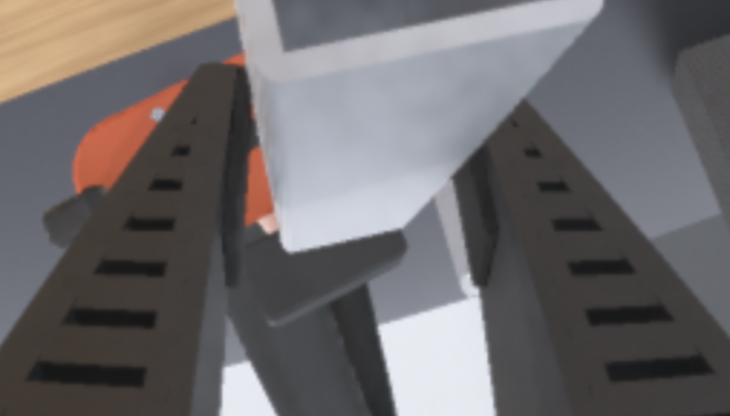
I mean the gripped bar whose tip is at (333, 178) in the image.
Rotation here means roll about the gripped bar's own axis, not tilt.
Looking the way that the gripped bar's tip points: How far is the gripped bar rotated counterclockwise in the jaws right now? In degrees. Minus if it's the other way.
12.9

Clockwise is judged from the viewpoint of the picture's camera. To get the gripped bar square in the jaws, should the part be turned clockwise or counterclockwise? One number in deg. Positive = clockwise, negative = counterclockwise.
12.9
